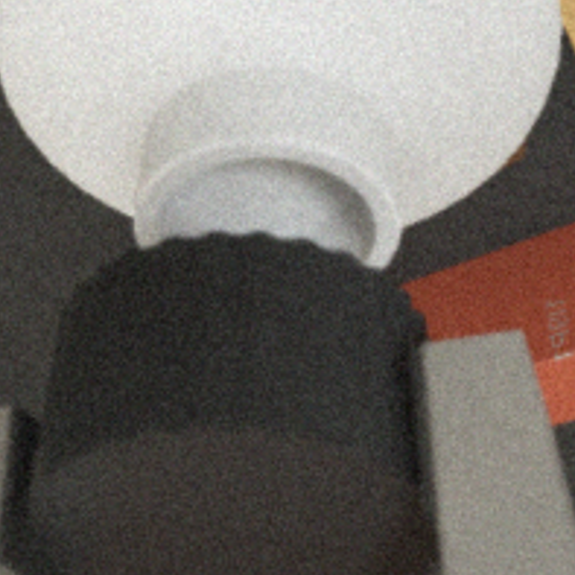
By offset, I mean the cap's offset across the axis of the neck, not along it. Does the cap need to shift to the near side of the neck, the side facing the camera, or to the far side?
far

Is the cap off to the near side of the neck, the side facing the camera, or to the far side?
near

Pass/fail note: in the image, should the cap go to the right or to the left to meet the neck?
To the right
